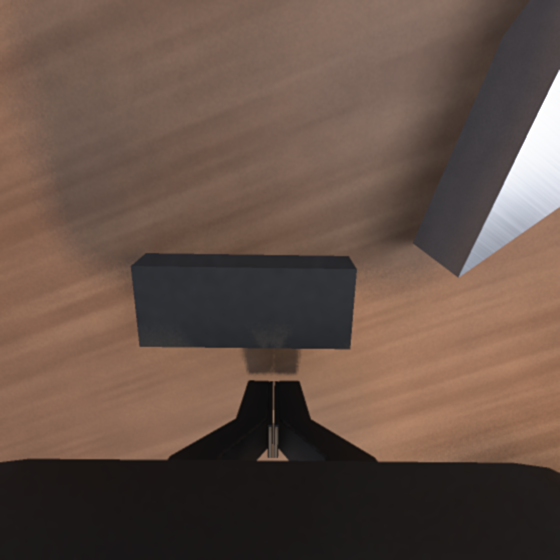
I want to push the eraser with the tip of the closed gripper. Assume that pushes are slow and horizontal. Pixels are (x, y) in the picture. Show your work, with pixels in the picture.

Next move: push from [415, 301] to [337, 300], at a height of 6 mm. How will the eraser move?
Center of mass: [246, 300]
The line of the push goes through the center of mass.
That leaves almost no lever to turn it.
Answer: It slides along with almost no turn.
